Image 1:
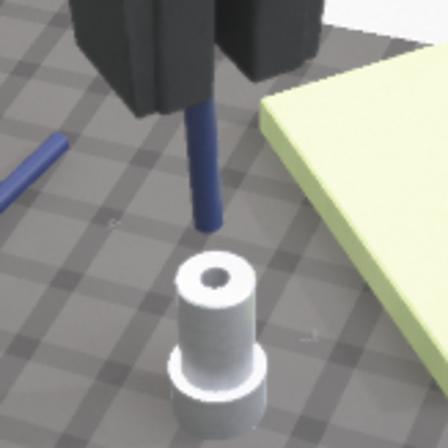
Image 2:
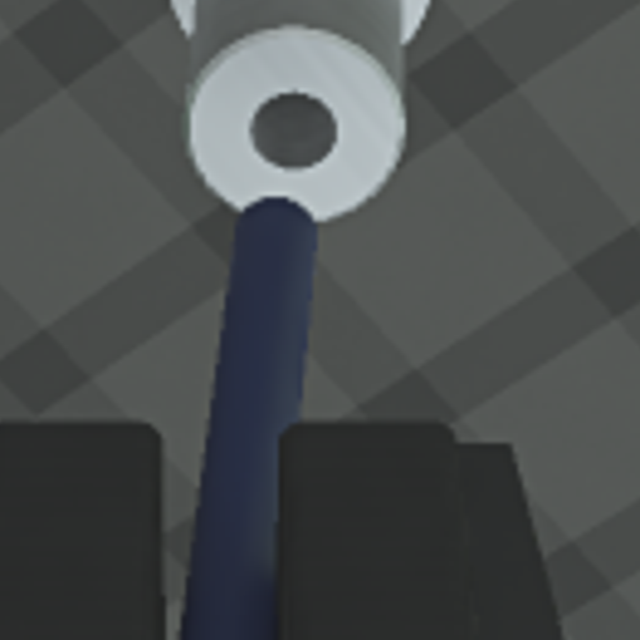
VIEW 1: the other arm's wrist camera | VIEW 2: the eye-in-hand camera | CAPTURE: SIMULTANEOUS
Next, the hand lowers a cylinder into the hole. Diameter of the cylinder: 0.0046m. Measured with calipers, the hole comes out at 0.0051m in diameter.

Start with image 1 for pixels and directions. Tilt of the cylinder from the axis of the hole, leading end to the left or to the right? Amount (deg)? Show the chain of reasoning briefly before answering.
Leading end at (208, 223)
20 mm back along its center line: (200, 120)
If it were straight, that would be at (205, 118)
The difference has a component of 4.6 px to the left
At about 6.98 px/mm, that's 4.6 / 6.98 = 0.7 mm
Its tail end leans asin(0.7 / 20) = 2° that way, so its leading end points to the right
Answer: 2° right
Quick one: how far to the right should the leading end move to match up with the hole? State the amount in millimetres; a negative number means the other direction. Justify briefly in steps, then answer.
Leading end at (208, 223), hole at (214, 277)
Gap along the axis ≈ 12.0 mm
Pushed straight in, it lands at (210, 278)
Its miss has a component of 4.6 px to the left
Scale that way ≈ 6.18 px/mm
Offset = 4.6 / 6.18 = 0.7 mm
Answer: +0.7
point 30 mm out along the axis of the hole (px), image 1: (210, 128)
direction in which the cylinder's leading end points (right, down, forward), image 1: [0.13, 0.56, 0.82]
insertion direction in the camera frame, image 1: [0.09, 0.57, 0.81]
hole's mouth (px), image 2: (293, 131)
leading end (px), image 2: (276, 233)
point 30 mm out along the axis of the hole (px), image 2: (282, 414)
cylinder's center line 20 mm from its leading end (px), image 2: (252, 433)
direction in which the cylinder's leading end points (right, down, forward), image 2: [0.08, -0.56, 0.82]
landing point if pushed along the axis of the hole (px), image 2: (280, 128)
